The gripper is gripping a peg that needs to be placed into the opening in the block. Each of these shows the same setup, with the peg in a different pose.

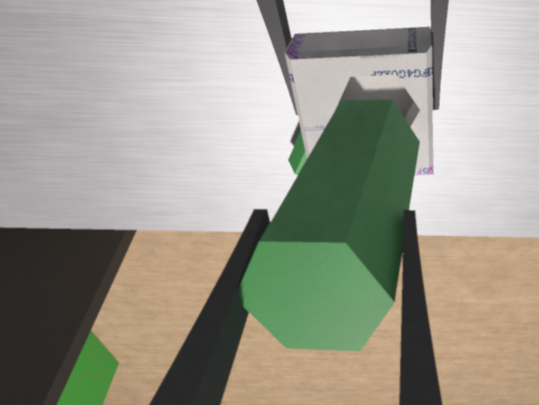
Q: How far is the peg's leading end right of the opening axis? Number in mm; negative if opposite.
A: -0.9
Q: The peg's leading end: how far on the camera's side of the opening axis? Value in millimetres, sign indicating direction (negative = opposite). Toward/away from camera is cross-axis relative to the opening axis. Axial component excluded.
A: 4.8
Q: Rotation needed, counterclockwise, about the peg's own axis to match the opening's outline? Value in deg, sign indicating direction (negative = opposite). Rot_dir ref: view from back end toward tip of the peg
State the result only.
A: 0
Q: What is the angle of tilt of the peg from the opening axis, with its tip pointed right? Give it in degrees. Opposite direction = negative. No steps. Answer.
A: 5
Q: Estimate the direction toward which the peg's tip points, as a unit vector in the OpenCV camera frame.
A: [0.10, -0.55, 0.83]

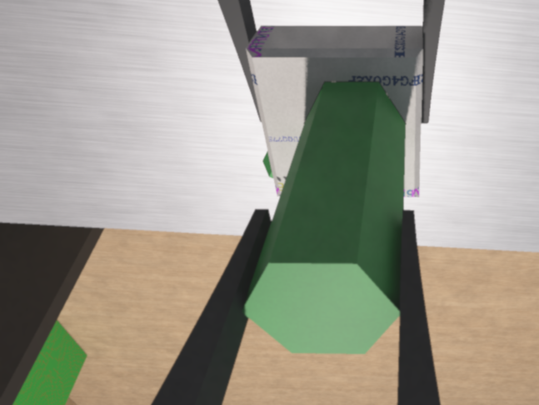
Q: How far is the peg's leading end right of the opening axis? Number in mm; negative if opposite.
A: 0.0
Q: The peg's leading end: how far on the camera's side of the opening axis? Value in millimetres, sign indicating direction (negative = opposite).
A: 0.0
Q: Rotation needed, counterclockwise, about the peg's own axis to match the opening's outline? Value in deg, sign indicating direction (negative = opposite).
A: 0
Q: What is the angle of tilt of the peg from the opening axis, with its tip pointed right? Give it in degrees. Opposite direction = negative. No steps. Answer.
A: 0
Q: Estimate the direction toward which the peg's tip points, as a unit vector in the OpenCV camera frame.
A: [0.02, -0.66, 0.75]

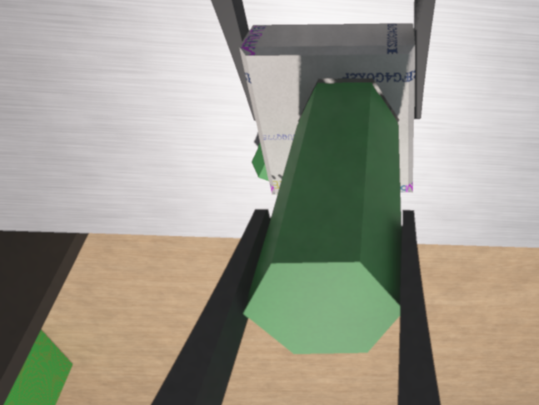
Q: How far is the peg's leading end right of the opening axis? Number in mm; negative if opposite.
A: -0.1
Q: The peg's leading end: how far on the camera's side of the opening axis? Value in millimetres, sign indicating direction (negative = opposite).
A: -0.1
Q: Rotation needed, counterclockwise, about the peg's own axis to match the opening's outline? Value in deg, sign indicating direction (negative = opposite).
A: 0
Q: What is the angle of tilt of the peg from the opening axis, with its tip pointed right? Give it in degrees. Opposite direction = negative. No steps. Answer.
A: 0
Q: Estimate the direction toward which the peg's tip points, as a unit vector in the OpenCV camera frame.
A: [-0.02, -0.65, 0.76]

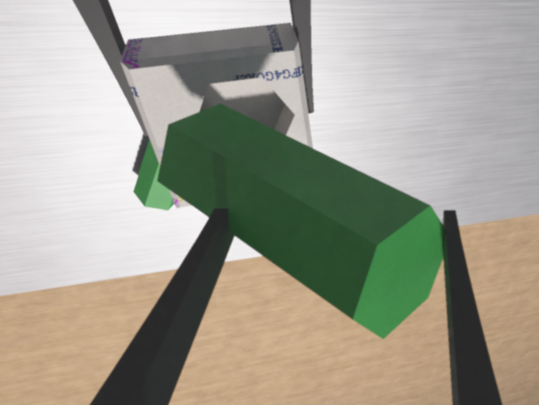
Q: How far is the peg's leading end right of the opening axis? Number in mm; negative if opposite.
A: -12.2
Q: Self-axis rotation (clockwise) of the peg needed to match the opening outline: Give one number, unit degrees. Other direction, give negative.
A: 0
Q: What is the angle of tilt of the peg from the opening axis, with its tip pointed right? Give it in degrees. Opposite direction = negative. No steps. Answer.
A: -32
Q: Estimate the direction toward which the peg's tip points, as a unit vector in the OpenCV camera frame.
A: [-0.76, -0.40, 0.52]
